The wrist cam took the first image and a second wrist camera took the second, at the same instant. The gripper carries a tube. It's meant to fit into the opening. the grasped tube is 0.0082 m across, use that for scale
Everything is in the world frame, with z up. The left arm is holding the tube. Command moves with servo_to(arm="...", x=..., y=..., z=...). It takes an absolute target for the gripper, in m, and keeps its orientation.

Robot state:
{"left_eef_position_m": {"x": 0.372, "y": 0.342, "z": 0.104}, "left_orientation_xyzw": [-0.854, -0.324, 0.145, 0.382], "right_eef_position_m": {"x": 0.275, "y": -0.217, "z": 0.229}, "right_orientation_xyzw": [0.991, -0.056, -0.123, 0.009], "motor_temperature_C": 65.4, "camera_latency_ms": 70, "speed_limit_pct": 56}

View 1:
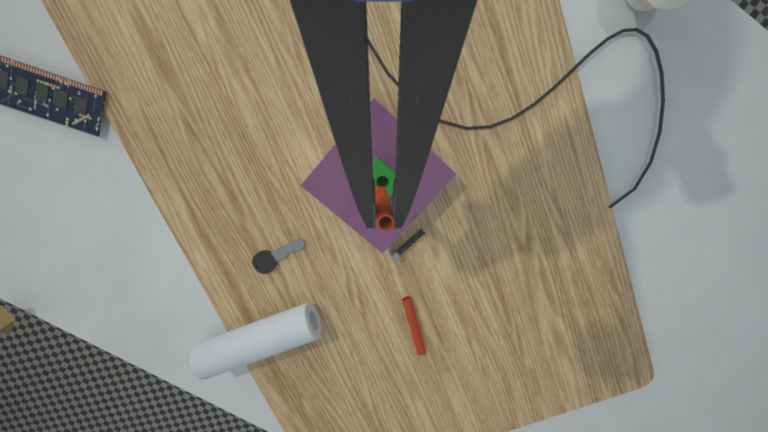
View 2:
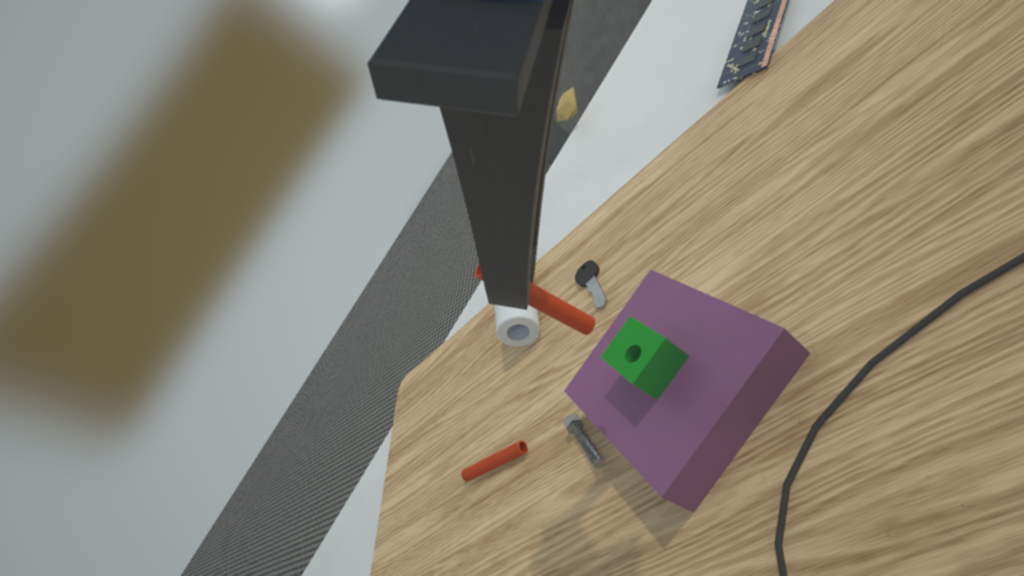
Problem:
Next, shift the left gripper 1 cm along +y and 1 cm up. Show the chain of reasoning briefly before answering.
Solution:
Now at {"x": 0.372, "y": 0.342, "z": 0.104}
Move by {"x": 0.000, "y": 0.010, "z": 0.010}
x: 0.372 + 0.000 = 0.372
y: 0.342 + 0.010 = 0.352
z: 0.104 + 0.010 = 0.114
Final answer: servo_to(arm="left", x=0.372, y=0.352, z=0.114)
